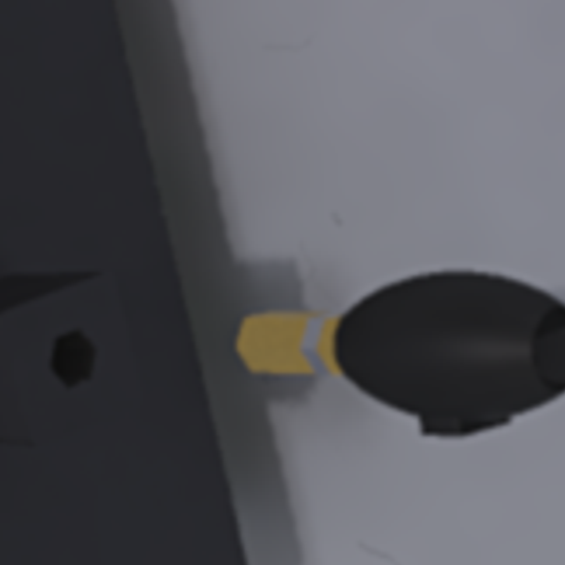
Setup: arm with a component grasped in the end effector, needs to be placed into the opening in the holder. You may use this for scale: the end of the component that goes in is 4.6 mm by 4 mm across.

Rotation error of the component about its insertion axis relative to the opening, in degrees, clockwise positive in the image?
+8

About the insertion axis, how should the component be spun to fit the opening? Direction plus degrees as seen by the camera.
CCW 8°

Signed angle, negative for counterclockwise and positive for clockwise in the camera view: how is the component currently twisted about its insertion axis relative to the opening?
8°

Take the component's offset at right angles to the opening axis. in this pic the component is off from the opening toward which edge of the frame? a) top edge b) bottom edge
a

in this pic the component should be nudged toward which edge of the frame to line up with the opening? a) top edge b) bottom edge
b

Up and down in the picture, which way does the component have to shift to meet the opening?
Down
